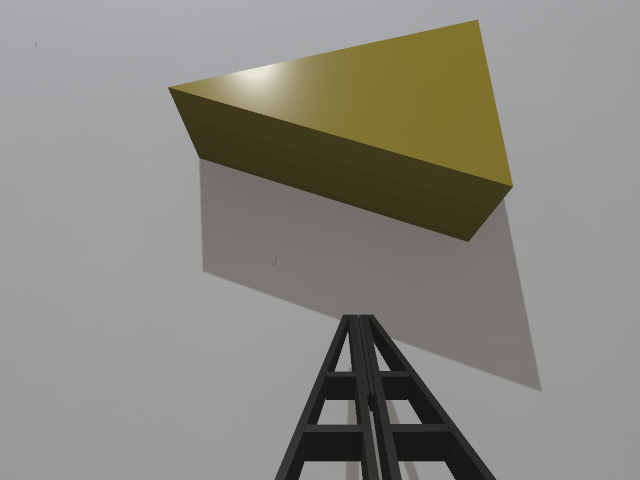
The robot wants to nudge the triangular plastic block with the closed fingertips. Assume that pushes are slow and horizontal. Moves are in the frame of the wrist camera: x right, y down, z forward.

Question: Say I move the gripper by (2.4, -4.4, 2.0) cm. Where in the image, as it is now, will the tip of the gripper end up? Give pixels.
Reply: (428, 166)

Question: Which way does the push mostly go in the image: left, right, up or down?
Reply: up

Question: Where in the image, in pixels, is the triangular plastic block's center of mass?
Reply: (376, 130)

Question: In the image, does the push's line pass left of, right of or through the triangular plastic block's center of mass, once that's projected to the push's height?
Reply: Right of it

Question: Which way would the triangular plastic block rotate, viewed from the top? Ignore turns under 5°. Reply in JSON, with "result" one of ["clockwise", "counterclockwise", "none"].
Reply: {"result": "counterclockwise"}
